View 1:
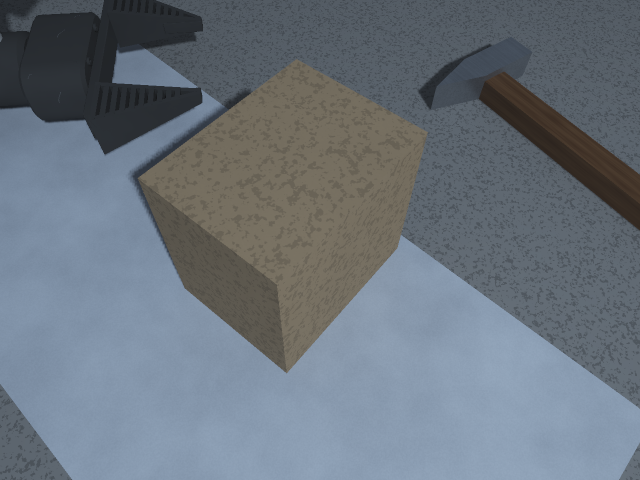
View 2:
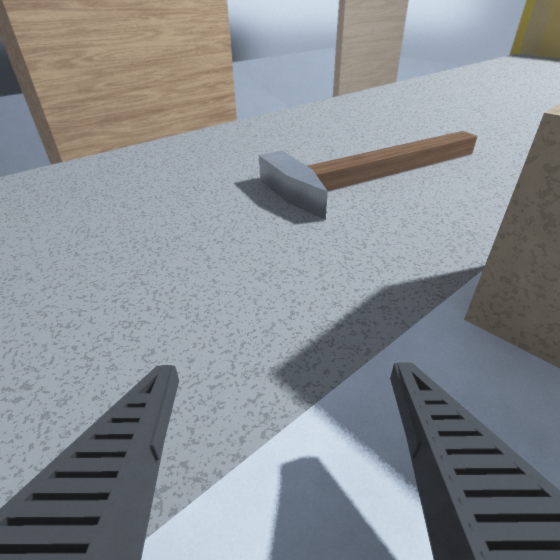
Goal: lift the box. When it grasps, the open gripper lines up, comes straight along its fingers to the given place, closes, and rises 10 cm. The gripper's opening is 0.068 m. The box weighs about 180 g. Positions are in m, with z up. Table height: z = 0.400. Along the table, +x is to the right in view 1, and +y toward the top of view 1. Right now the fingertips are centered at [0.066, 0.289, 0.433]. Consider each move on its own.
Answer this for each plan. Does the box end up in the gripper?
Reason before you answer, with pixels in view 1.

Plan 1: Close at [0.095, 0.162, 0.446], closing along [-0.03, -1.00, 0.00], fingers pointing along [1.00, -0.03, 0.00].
Open fingertips: [215, 253] and [231, 148]
Their height above the table: 0.046 m
Way in: a finger hits the box at [176, 249].
Answer: No.

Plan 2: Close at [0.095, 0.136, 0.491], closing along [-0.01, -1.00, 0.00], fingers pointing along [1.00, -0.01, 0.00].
Open fingertips: [190, 249] and [211, 121]
Their height above the table: 0.091 m
Way in: clear.
The fingers overlap it by 0.025 m from their tips.
They meet a corner or a slope.
That's too steep for friction to hold.
Answer: No.
